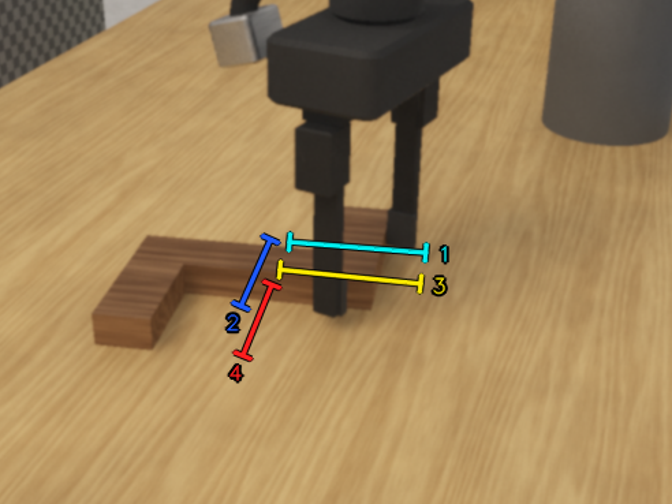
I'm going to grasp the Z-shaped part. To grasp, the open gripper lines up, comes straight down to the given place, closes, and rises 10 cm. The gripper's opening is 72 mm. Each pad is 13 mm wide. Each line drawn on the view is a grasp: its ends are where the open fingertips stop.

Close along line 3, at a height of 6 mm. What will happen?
A finger hits the Z-shaped part on the way in.
